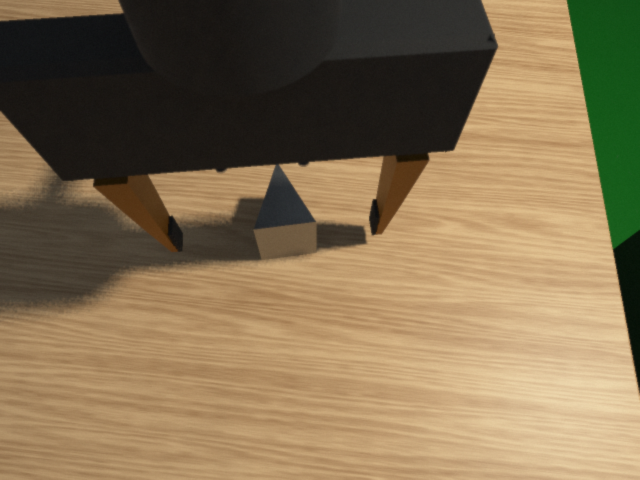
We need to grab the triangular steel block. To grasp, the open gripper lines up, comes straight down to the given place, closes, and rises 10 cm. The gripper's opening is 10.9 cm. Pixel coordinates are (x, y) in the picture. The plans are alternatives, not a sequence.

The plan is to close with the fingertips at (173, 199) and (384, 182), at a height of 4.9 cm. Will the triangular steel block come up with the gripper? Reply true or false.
false

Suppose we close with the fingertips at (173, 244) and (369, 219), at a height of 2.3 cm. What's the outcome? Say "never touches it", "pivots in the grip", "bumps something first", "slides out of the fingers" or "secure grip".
secure grip

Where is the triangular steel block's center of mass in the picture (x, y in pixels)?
(284, 220)

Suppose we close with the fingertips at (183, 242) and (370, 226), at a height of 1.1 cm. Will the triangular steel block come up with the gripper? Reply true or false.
true

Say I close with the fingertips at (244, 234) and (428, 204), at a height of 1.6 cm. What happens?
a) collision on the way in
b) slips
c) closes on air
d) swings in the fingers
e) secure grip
e

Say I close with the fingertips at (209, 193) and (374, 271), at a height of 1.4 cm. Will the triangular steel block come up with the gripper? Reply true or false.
true

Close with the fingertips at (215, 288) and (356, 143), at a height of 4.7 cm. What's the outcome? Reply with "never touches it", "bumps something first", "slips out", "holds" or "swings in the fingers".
never touches it

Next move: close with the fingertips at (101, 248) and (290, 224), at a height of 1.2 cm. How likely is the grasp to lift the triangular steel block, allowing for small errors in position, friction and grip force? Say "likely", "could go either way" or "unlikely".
unlikely

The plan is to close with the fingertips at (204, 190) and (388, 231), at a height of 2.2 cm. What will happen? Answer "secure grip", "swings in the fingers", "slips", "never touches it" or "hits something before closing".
secure grip

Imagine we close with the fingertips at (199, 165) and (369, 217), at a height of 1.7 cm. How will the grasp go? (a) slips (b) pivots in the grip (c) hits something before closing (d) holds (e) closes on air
d
